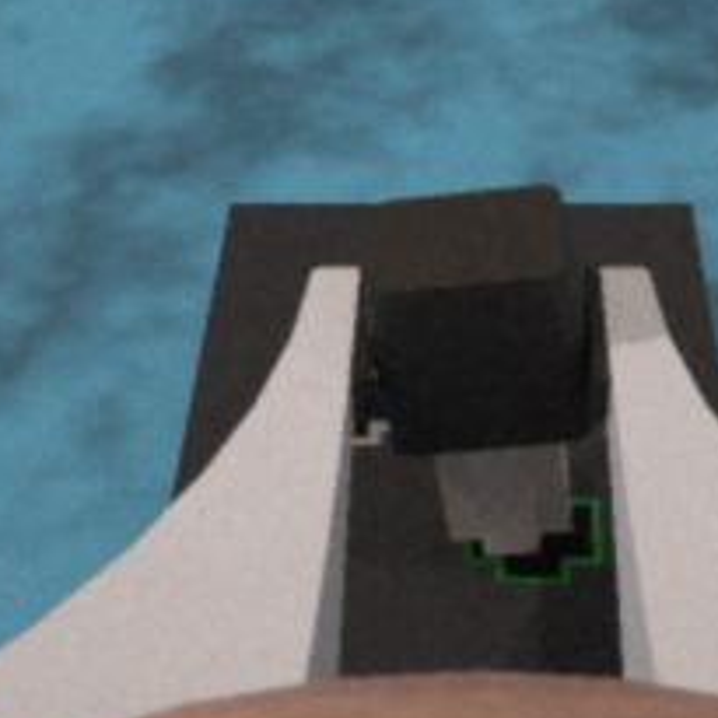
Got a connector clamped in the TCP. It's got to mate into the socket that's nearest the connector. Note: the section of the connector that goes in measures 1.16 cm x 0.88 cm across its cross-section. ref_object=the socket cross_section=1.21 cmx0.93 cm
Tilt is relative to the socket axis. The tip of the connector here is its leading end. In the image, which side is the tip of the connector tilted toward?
Right

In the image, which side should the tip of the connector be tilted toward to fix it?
Left

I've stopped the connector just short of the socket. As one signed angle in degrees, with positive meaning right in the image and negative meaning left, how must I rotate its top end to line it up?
7.2°

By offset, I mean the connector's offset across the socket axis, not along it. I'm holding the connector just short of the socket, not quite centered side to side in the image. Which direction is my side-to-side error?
Leftward.

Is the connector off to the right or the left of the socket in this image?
The left
